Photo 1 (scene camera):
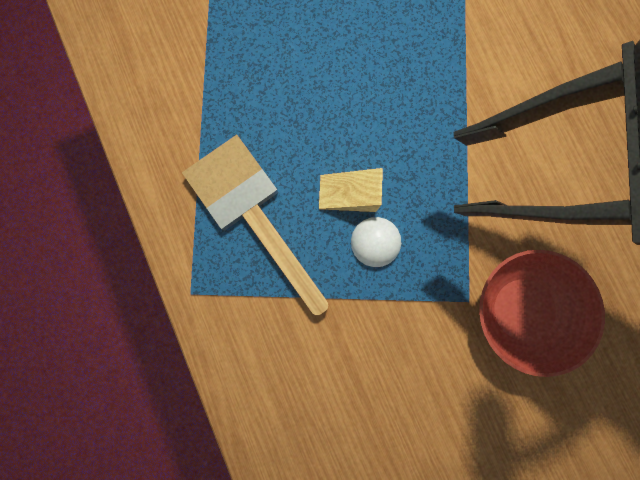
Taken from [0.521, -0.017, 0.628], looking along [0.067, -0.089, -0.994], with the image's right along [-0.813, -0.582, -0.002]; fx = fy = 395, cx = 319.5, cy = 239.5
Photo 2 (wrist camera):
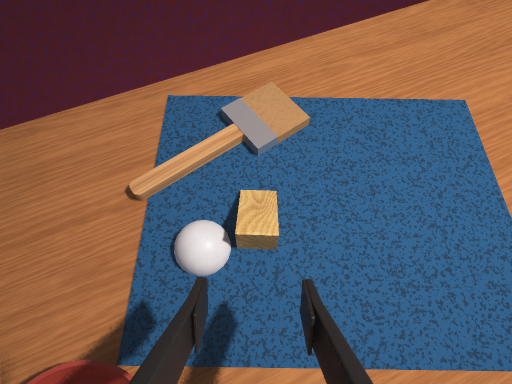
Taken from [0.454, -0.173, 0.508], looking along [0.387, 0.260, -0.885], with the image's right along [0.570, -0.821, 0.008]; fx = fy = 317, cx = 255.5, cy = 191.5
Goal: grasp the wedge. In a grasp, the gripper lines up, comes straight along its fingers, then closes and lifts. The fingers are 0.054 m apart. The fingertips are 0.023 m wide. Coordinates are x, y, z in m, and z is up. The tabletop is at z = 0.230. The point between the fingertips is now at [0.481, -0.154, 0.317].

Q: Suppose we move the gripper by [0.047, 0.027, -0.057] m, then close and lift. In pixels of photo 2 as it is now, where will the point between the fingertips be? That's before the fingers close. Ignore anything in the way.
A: [260, 239]

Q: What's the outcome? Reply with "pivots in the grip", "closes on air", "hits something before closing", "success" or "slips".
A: success

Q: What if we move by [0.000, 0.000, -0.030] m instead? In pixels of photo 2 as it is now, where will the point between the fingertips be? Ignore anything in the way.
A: [254, 303]

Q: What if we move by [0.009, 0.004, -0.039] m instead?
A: [256, 290]
